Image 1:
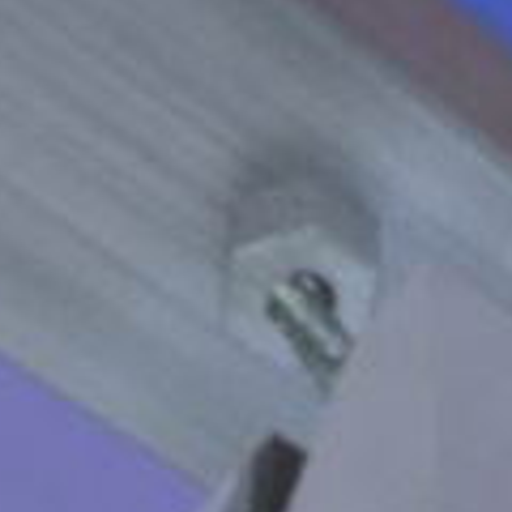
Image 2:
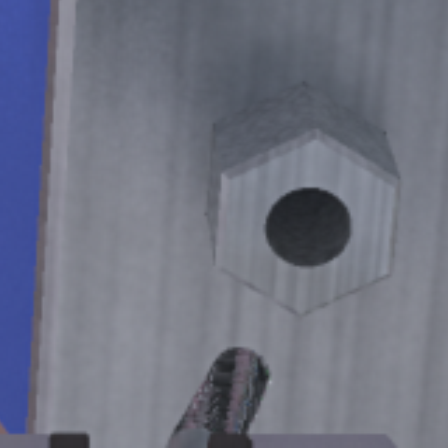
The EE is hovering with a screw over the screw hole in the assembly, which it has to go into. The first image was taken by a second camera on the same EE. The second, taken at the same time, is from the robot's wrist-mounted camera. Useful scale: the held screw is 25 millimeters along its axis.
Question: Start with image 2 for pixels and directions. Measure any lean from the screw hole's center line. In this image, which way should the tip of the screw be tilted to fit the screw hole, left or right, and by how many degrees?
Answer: Left, 11 degrees

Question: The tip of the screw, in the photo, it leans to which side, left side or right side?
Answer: right

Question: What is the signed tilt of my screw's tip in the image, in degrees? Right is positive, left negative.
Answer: 11°

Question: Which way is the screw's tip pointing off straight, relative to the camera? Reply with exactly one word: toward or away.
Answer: away

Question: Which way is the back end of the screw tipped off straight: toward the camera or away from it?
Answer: The back end is tipped toward the camera.

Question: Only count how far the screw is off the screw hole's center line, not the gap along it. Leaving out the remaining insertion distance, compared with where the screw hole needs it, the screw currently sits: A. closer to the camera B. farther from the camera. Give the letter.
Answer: B

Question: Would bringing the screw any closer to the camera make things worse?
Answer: No

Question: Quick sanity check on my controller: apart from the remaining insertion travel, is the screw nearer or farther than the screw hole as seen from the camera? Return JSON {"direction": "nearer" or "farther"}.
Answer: {"direction": "farther"}

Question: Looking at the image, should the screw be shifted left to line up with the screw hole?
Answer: No
